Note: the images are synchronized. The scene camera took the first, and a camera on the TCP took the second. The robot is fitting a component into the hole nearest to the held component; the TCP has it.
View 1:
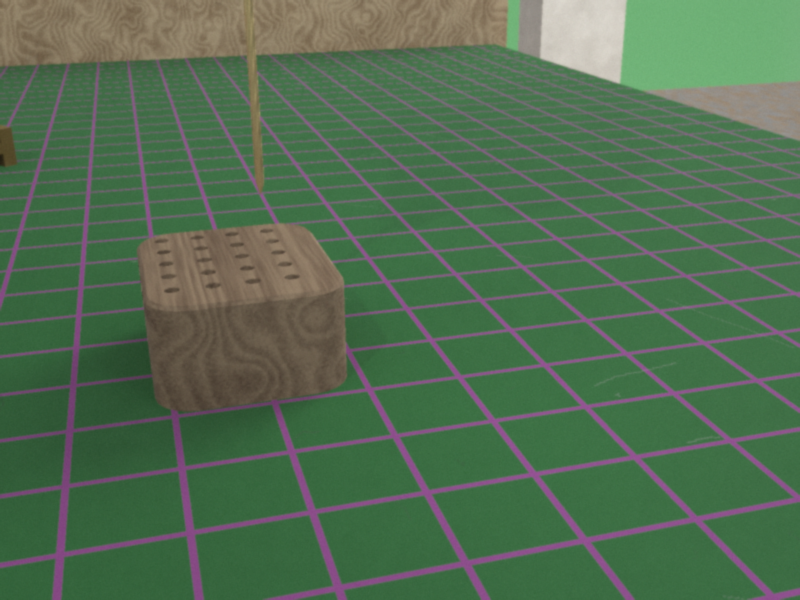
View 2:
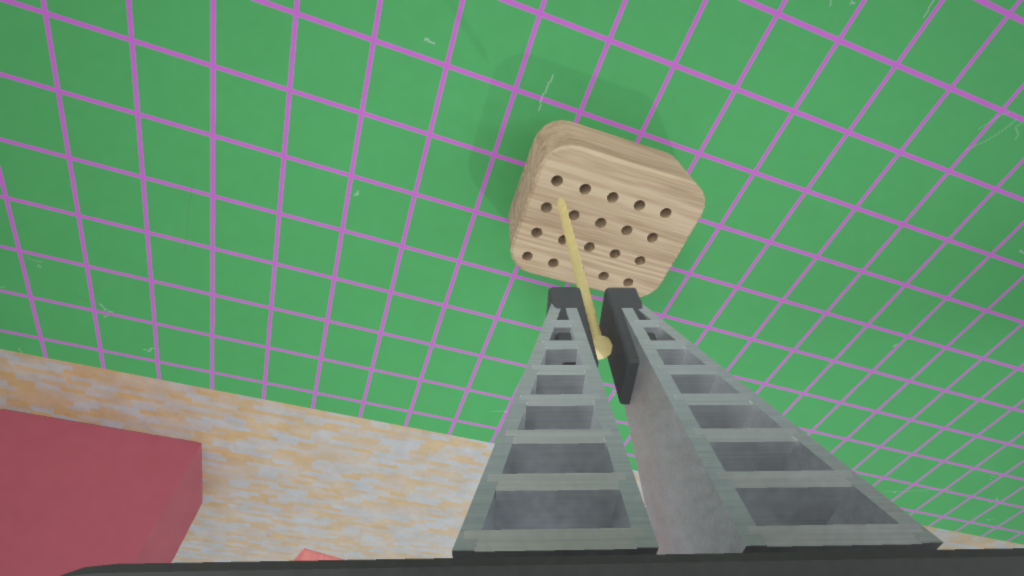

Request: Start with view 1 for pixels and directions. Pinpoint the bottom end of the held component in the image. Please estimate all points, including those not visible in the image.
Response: (260, 194)
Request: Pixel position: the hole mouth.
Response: (266, 230)
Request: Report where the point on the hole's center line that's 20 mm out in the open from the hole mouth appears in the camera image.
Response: (262, 167)
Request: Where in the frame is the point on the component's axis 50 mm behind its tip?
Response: (249, 25)
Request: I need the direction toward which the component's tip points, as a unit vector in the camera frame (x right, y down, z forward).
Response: [0.01, 0.93, 0.38]
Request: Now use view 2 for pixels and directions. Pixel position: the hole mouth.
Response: (557, 181)
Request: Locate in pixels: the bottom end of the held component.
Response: (559, 197)
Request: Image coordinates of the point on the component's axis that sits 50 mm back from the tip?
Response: (581, 283)
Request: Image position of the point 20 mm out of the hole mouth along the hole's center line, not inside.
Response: (563, 206)
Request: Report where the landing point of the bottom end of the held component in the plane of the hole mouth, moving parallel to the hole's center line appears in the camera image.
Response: (556, 183)
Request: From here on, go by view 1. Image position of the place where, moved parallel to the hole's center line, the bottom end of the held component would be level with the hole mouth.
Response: (263, 230)
